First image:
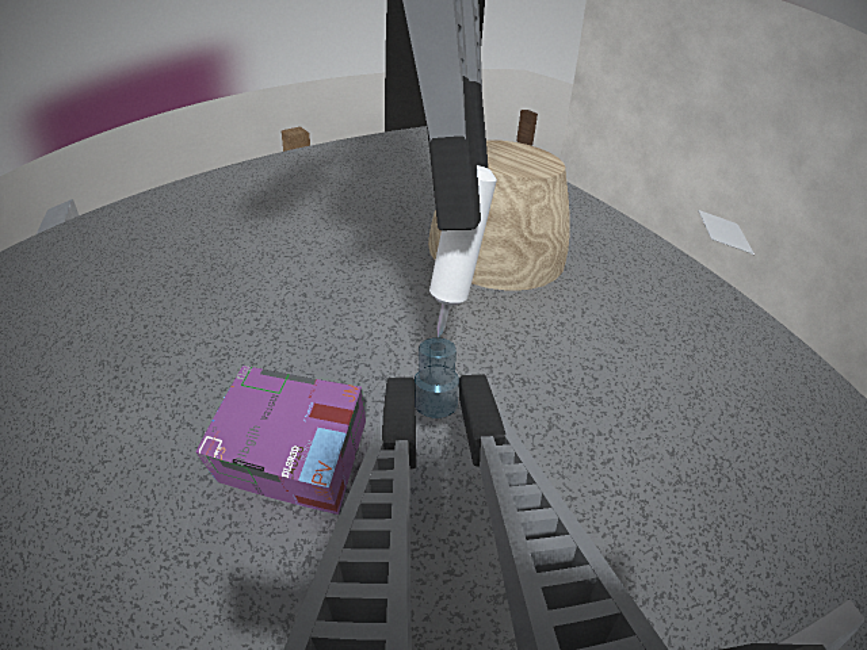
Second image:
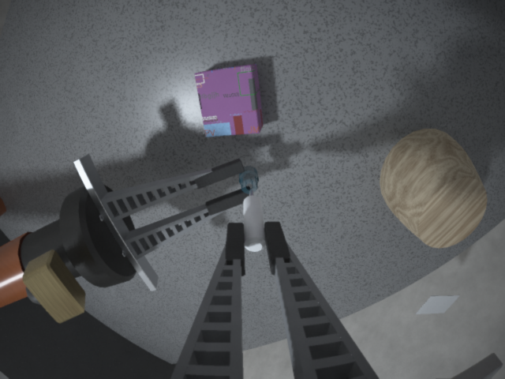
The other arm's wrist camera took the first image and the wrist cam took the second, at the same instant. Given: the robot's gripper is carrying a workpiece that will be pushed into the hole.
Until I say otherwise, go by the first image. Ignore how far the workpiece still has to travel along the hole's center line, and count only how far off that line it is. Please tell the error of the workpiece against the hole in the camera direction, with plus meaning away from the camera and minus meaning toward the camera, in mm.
+1 mm
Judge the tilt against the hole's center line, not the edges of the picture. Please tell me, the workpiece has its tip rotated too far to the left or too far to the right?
Too far to the left.
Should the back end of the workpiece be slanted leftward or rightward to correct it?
It should be slanted leftward.
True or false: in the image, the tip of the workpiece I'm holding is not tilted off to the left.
False
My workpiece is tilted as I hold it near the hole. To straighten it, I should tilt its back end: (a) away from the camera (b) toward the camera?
a
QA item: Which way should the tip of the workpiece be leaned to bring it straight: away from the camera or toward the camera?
The tip should be leaned 3° toward the camera.
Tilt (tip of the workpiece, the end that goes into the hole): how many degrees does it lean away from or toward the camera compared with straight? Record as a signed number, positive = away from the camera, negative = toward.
3°
